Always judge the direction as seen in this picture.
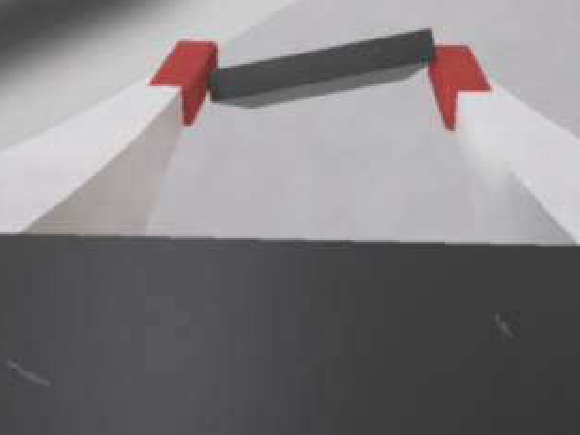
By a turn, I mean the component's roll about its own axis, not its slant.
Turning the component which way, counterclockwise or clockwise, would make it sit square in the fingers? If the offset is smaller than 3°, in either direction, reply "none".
Clockwise
